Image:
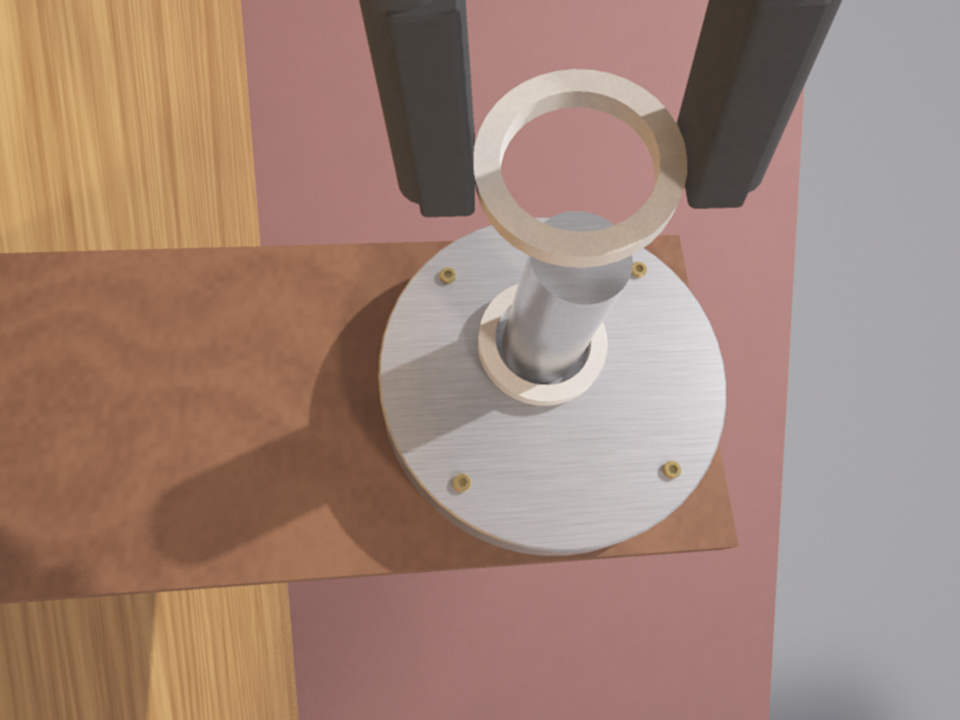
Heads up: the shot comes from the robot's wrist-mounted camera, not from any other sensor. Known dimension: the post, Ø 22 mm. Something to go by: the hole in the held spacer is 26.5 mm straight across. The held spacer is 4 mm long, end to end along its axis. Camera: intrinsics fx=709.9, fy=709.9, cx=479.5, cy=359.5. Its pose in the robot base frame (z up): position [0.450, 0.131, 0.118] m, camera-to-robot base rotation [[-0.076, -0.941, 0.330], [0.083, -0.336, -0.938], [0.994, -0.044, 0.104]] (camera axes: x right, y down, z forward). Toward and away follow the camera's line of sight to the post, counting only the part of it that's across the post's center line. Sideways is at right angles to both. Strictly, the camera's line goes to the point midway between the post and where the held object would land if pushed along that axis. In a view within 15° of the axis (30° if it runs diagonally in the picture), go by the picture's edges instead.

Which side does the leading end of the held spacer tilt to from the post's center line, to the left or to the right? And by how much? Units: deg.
5 deg right
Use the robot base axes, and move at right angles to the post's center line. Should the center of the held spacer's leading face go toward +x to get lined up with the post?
No
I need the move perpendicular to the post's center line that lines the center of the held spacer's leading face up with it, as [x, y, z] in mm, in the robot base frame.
[-1.3, 0.0, 6.9]
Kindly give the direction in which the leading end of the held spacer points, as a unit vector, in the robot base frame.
[0.05, -0.99, 0.12]
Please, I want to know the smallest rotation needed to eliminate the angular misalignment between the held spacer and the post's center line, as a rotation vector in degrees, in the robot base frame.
[7, 0, -3]
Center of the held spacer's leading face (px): x=577, y=173
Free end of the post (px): x=581, y=256
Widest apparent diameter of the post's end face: 105 px
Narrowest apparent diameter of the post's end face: 91 px
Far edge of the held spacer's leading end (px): x=610, y=91
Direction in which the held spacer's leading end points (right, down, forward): [0.03, 0.28, 0.96]
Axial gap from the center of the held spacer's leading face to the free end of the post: 28 mm
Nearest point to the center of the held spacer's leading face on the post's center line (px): x=617, y=179
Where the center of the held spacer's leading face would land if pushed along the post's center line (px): x=548, y=252
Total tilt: 7 deg
